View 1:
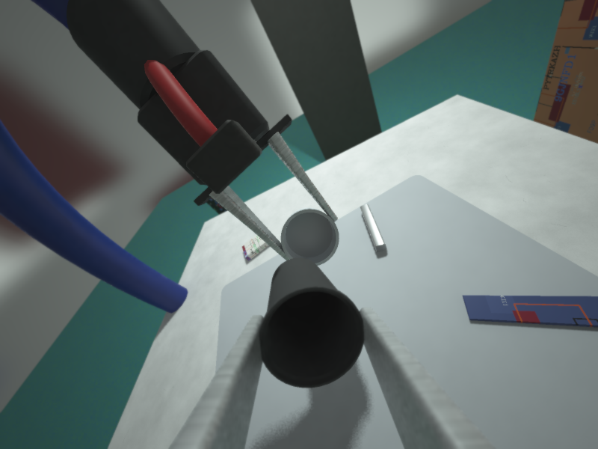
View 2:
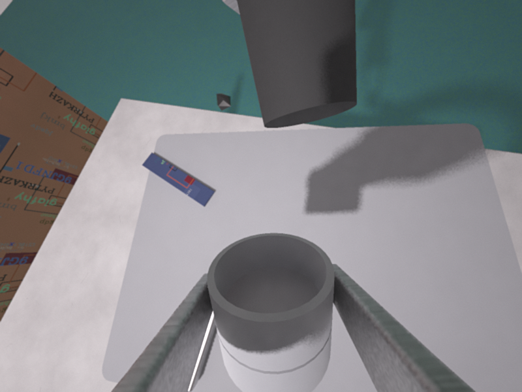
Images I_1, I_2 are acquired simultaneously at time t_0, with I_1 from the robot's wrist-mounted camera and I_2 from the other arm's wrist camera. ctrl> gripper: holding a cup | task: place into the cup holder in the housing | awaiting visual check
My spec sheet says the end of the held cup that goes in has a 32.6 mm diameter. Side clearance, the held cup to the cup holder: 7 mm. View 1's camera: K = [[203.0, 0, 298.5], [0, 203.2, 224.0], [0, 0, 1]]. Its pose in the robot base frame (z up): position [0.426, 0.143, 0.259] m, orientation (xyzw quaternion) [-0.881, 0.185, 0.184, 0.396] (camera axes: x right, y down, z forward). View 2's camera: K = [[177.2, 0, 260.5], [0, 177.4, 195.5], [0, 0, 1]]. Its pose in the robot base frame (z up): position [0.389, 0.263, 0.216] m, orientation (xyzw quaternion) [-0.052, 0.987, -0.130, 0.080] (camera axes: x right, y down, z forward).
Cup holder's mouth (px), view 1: [309, 238]
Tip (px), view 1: [297, 283]
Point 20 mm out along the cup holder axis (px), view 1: [310, 243]
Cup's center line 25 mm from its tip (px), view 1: [303, 303]
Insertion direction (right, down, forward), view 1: [0.02, -0.12, 0.99]
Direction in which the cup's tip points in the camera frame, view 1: [-0.11, -0.11, 0.99]
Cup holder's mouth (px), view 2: [269, 263]
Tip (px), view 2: [307, 117]
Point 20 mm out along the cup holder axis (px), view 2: [265, 220]
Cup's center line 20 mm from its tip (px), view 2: [299, 56]
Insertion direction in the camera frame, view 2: [0.08, 0.95, 0.29]
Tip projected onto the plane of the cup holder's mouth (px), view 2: [307, 250]
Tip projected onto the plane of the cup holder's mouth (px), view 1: [299, 257]

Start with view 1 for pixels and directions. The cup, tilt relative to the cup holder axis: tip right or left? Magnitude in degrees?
7° left

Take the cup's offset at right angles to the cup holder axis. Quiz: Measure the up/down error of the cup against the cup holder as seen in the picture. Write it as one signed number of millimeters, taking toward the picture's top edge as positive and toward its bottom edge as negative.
-17 mm

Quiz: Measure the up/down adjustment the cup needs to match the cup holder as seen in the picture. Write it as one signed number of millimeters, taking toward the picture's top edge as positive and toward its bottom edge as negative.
+17 mm

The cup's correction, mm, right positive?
9 mm

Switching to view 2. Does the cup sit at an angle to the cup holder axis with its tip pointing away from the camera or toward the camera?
Toward

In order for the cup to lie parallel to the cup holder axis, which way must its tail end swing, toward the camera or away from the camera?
Toward

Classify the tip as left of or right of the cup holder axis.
Right

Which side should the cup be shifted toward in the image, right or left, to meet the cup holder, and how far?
Left, 17 mm
